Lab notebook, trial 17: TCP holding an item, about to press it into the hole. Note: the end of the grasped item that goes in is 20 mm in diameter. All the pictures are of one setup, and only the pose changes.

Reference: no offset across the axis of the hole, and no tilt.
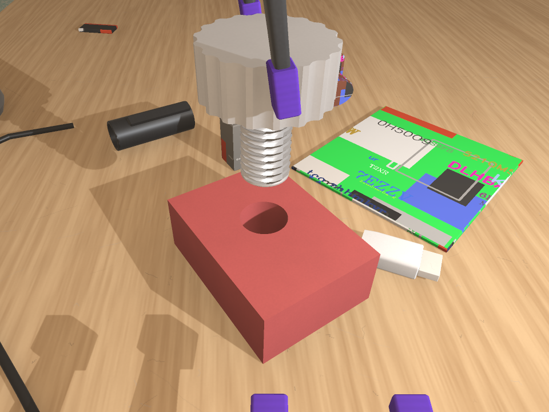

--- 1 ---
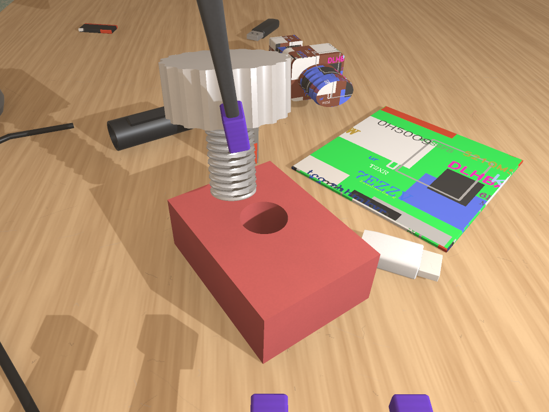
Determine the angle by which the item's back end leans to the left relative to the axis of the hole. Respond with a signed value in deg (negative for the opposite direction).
+2

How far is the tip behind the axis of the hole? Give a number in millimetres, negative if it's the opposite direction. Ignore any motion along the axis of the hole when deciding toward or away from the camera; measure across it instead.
+3

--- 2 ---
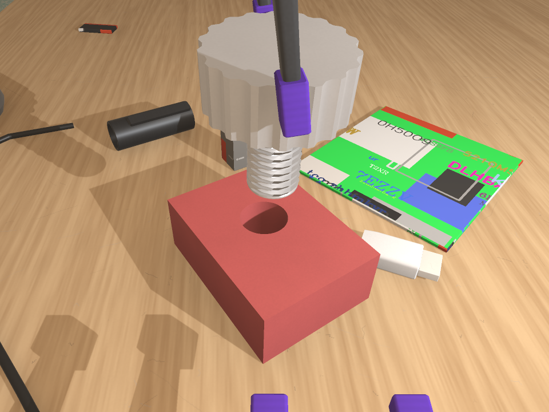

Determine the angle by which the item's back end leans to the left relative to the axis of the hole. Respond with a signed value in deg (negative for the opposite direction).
-1

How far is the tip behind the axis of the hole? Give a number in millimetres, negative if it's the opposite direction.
-11

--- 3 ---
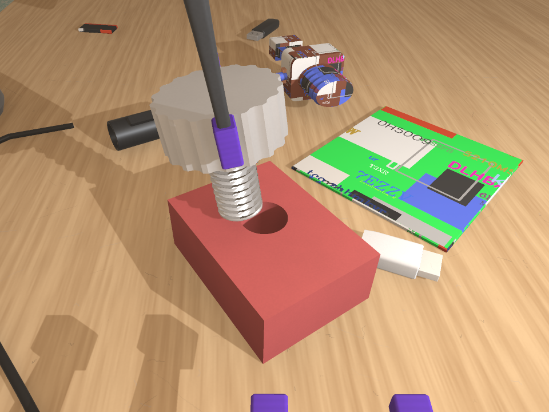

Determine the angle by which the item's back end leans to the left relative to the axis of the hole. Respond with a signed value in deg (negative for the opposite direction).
+8

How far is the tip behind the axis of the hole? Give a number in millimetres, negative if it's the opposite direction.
+2
